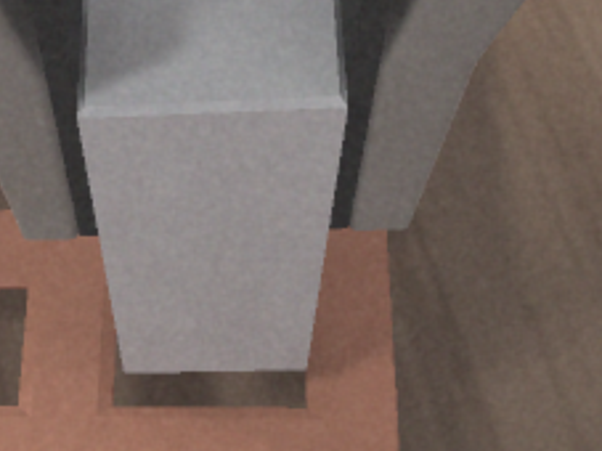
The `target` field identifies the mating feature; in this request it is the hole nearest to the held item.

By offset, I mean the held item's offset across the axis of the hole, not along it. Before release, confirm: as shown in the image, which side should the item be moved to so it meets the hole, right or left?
Left
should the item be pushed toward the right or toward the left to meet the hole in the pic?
toward the left
